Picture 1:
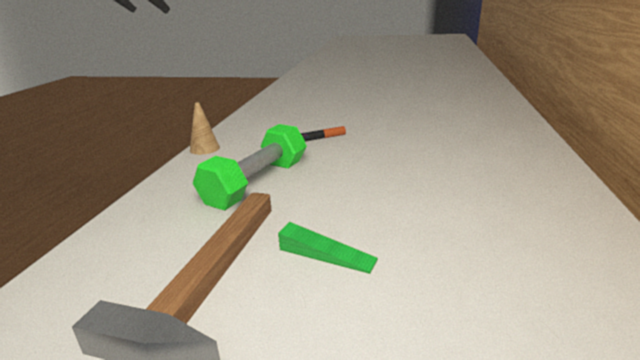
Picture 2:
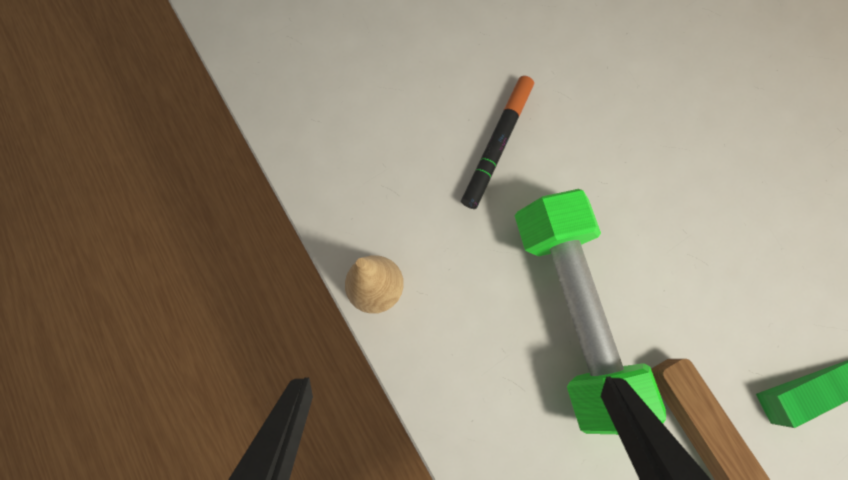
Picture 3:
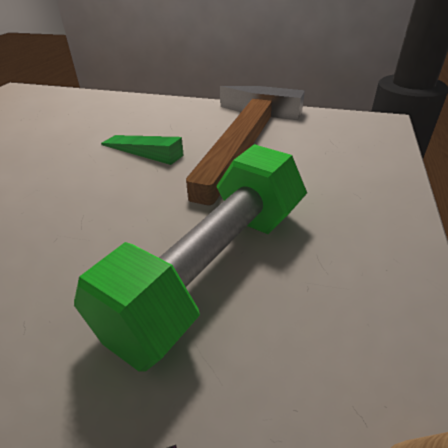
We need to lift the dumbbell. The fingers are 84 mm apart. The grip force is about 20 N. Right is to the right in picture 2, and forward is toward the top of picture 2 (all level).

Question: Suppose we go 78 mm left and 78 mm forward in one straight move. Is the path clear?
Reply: Yes.
